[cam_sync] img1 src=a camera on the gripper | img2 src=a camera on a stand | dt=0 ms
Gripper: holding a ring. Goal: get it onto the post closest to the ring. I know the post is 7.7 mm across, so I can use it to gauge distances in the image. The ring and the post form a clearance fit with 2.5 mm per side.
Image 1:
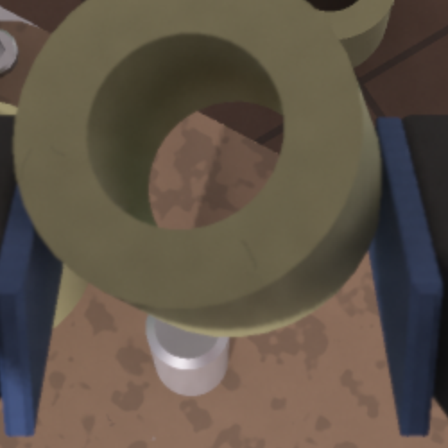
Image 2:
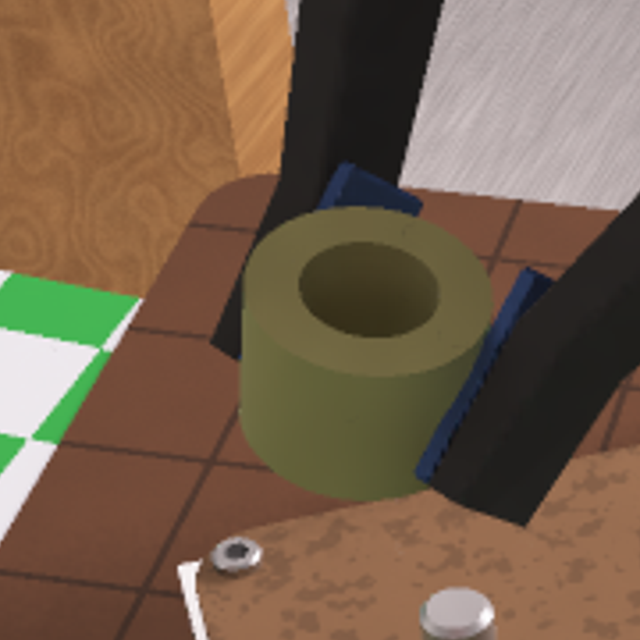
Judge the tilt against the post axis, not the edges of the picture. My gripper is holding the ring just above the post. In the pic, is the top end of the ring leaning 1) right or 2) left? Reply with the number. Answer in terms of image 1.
2
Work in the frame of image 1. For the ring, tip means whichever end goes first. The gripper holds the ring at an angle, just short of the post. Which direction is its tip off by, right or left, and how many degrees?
Right, 11.1 degrees
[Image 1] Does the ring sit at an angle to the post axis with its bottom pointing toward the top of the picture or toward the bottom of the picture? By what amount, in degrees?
3.2 degrees up
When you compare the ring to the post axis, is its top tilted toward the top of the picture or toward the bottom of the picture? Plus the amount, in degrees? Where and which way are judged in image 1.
3.2 degrees down
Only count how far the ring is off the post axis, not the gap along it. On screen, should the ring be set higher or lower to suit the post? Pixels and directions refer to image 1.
lower
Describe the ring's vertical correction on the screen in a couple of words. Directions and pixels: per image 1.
Move it down
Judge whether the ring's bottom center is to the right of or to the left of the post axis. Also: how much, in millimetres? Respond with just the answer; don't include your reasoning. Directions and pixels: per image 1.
3.8 mm right
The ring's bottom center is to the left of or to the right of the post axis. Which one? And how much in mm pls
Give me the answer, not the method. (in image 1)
3.8 mm right
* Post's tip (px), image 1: (187, 325)
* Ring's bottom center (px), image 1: (232, 184)
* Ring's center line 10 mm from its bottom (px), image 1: (205, 153)
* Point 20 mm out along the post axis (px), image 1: (182, 281)
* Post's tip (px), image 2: (455, 607)
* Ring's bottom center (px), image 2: (359, 416)
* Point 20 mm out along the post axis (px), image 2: (437, 462)
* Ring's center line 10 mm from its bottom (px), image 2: (365, 342)
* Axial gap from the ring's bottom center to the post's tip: 27.3 mm
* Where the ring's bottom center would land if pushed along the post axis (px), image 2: (389, 619)
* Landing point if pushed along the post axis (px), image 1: (229, 263)
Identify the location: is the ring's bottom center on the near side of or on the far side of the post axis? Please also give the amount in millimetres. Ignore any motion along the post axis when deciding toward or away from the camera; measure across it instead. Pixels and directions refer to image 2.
0.4 mm to the near side
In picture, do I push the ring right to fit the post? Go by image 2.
Yes
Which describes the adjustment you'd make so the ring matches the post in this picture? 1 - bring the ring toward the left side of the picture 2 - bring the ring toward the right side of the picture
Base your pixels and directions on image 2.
2
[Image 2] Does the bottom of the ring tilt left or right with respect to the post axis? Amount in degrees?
9.3 degrees left
